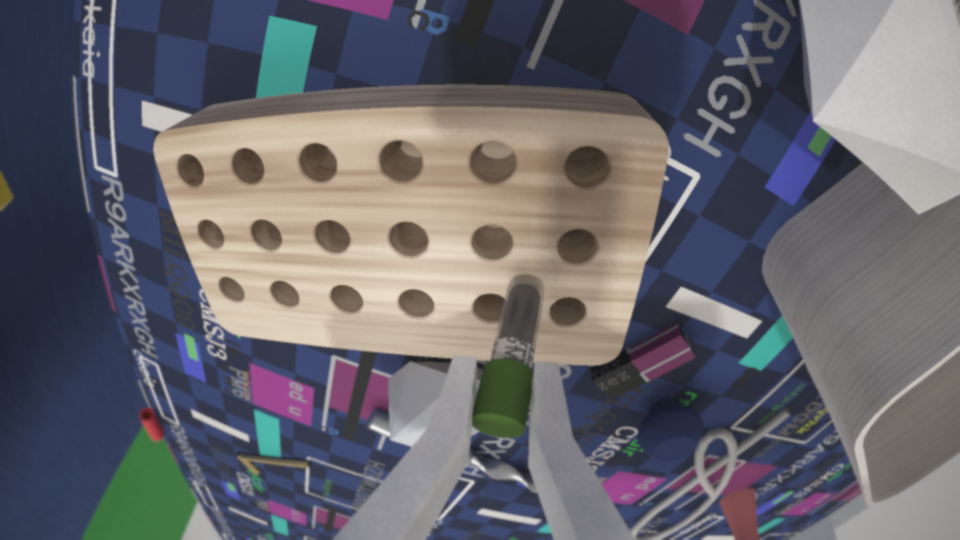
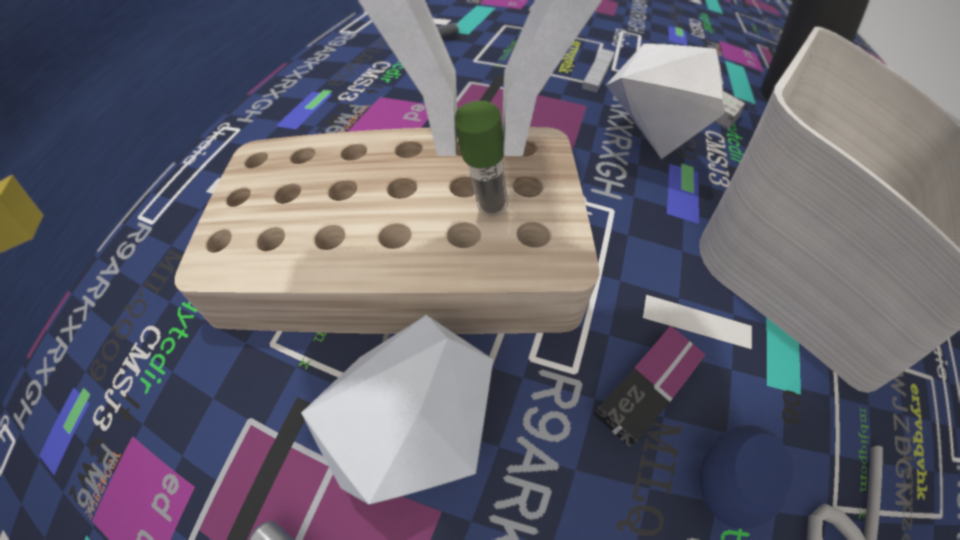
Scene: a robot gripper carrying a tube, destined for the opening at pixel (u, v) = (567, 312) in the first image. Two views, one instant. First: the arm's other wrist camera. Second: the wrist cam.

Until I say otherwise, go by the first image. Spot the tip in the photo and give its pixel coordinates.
[525, 291]
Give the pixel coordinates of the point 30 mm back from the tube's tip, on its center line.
[503, 396]
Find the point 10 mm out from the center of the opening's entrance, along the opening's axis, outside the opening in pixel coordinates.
[570, 339]
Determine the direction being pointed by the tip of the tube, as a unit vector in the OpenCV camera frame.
[0.22, -0.70, 0.69]
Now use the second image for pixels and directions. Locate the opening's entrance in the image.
[533, 233]
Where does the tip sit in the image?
[492, 205]
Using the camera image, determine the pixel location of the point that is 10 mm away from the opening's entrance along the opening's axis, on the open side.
[537, 209]
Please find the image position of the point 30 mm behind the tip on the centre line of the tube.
[480, 136]
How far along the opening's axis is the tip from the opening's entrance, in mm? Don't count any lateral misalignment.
2.8 mm
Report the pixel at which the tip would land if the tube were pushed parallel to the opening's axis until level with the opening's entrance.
[492, 211]
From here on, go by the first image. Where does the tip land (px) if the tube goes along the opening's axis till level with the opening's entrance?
[525, 284]
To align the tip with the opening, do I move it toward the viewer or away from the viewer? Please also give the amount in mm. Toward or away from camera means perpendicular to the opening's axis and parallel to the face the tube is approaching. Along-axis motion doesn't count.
away, 10.3 mm
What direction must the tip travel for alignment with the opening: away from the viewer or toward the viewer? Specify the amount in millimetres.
away, 10.3 mm
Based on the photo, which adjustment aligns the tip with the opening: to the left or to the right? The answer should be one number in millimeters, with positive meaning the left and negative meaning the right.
-10.6
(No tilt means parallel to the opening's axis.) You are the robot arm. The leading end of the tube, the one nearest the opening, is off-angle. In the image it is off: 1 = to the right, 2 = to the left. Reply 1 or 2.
1
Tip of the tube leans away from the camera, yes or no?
No
